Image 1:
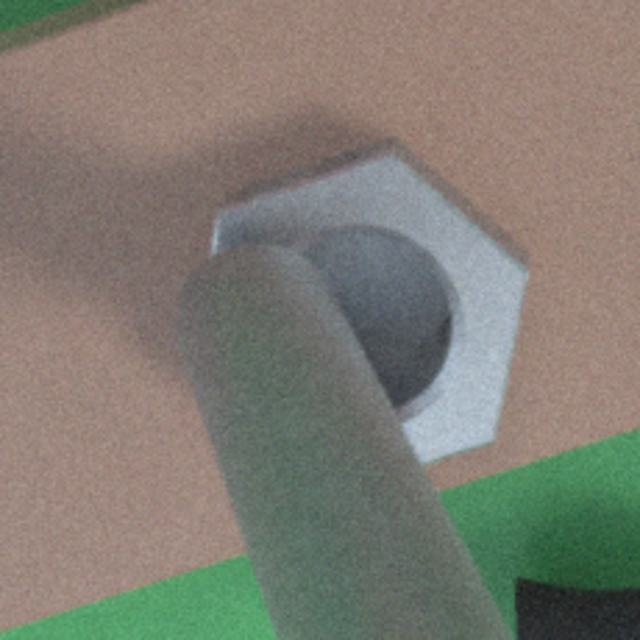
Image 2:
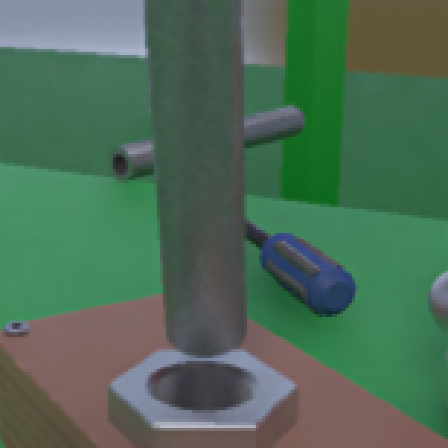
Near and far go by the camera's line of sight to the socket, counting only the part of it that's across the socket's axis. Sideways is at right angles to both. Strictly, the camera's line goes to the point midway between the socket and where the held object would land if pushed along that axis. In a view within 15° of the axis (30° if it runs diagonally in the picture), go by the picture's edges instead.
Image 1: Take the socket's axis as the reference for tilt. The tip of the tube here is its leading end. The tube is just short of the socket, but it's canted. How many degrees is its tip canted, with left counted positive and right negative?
+16.3°

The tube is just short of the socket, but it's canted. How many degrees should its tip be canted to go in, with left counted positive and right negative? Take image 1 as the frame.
-16.3°

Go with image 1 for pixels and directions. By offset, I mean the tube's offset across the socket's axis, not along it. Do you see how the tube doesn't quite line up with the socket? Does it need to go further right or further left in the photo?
It needs to go further right.

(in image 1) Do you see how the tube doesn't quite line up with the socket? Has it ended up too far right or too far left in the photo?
It's ended up too far left.

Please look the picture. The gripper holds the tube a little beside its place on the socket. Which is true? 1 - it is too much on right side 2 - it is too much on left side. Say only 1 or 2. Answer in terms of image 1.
2
